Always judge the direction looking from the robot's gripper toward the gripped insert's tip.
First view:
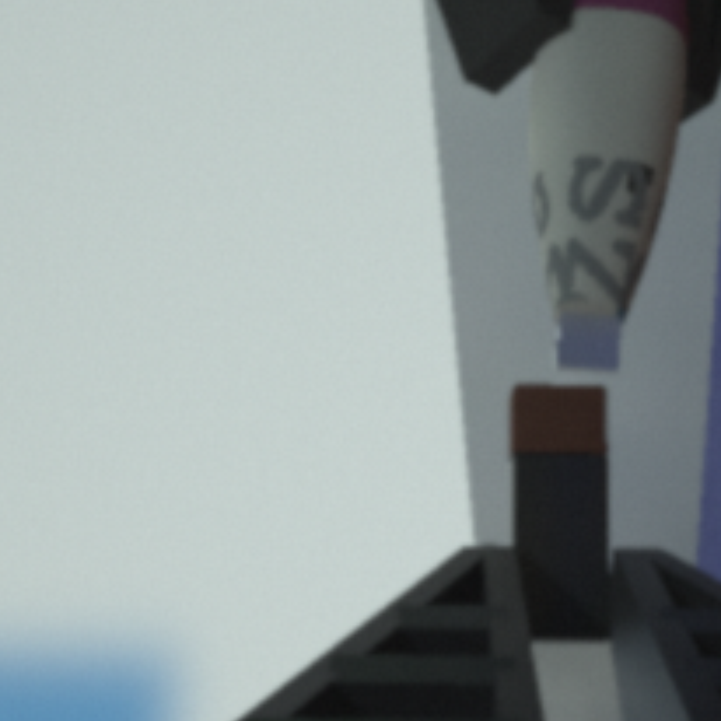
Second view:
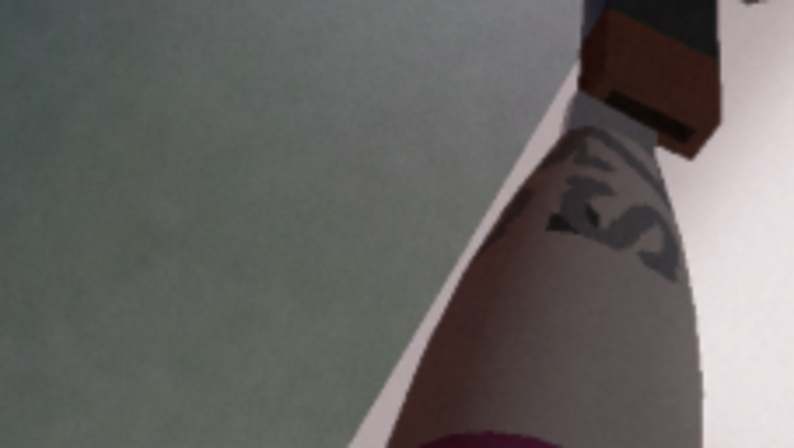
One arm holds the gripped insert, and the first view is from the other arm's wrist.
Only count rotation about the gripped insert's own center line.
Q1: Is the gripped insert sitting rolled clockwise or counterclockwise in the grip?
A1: Clockwise
